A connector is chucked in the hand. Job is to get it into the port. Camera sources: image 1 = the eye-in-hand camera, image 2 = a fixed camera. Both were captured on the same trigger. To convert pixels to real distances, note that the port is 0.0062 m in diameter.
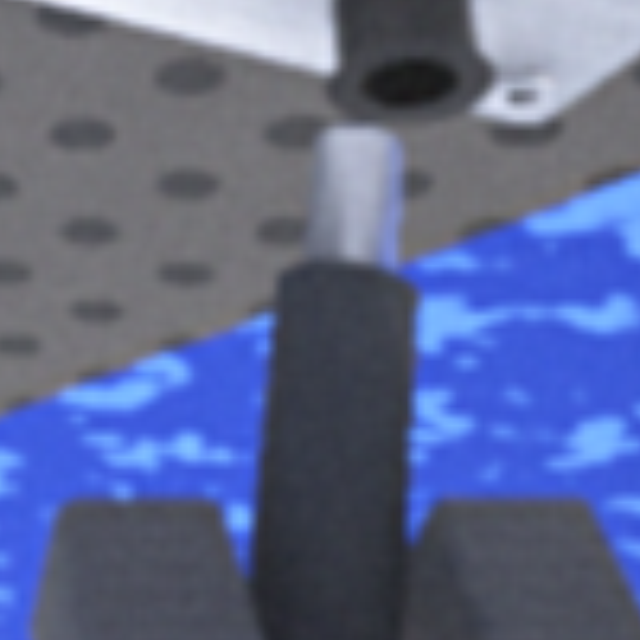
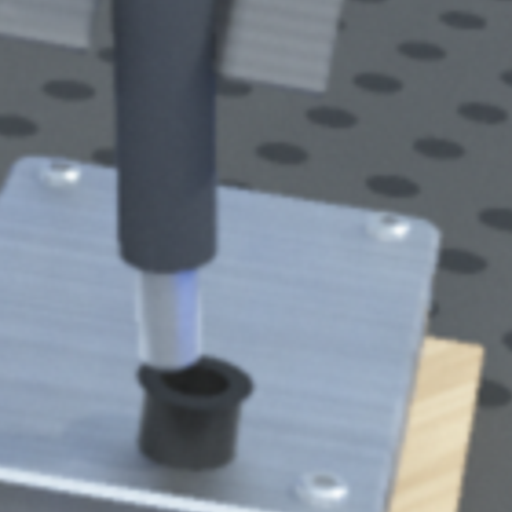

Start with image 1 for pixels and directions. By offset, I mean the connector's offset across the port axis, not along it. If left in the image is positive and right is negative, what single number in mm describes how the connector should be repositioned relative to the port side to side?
-3.5 mm
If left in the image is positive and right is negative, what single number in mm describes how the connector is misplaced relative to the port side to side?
+3.5 mm
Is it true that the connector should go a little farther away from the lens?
No
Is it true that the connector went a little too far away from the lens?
Yes
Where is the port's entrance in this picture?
(409, 83)
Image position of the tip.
(358, 137)
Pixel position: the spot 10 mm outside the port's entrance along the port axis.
(425, 220)
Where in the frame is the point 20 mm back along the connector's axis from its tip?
(336, 428)
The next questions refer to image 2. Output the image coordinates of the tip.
(170, 360)
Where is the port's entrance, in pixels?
(195, 381)
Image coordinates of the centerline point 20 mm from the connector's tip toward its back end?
(166, 157)
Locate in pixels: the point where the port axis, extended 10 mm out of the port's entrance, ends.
(208, 280)
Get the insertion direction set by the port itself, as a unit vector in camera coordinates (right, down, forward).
[-0.14, 0.93, 0.33]
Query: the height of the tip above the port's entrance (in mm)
3.1 mm
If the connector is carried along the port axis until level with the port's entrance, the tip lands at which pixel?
(166, 391)
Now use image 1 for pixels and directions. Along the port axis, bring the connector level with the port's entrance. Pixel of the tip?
(355, 97)
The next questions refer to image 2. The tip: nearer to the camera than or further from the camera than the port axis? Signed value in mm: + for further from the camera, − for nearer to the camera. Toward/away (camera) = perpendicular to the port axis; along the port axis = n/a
-2.7
